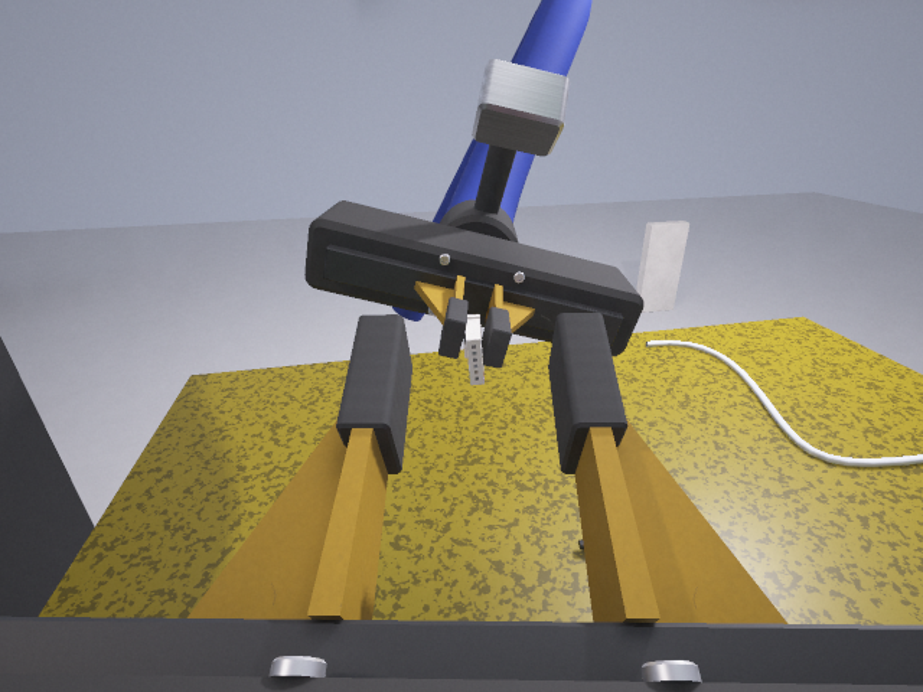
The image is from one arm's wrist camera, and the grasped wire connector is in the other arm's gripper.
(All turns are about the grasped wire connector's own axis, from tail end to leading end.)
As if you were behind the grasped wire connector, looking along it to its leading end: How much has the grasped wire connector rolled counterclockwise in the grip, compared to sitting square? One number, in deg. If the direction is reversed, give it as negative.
-19
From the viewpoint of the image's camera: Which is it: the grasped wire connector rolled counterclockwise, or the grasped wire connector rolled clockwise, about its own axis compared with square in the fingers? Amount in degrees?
19° counterclockwise
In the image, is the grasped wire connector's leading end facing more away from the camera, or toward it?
Toward
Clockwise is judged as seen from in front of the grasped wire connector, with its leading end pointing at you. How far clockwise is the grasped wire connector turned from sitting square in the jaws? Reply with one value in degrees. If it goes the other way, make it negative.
-19
